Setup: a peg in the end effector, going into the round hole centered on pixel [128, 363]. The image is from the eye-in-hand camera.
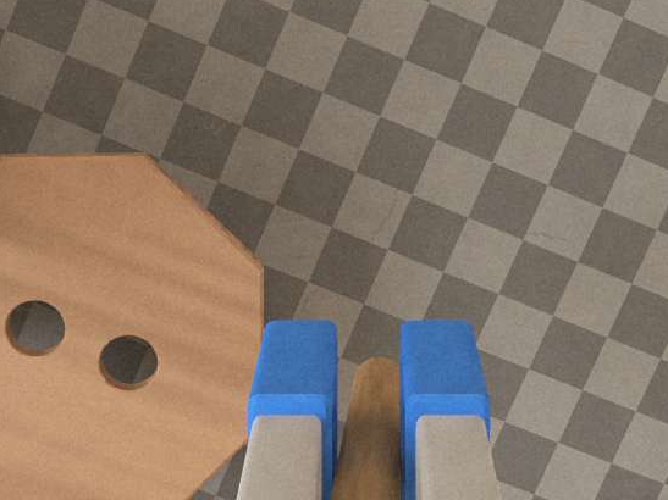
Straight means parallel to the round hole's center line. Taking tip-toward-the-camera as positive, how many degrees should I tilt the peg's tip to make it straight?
10 degrees
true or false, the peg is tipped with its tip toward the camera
false
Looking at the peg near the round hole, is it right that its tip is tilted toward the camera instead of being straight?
No
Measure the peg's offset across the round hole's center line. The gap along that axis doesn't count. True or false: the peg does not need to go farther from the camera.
False
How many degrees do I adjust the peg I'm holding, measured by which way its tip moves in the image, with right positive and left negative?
-6°
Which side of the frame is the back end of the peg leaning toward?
Left
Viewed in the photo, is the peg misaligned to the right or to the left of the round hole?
Right
